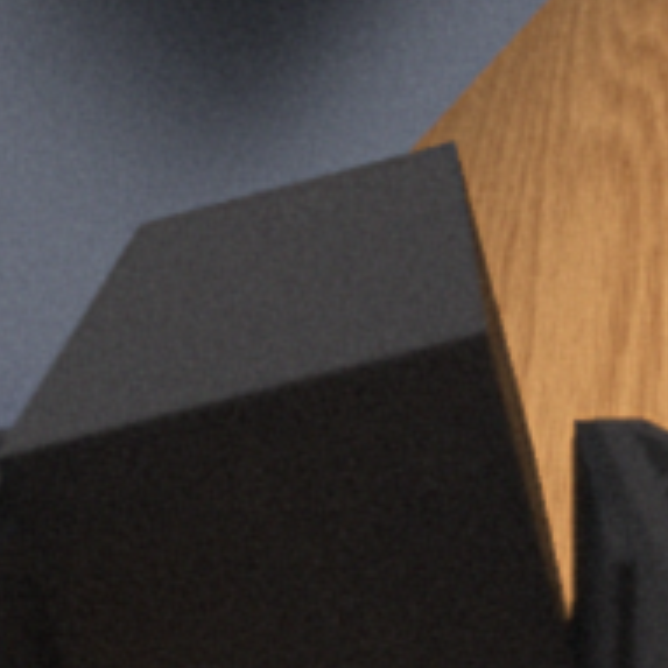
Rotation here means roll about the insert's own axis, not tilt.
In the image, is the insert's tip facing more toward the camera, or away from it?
Away
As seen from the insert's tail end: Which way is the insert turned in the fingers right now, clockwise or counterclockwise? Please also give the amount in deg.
14° counterclockwise
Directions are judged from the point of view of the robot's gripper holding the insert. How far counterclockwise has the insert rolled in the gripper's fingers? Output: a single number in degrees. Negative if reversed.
14
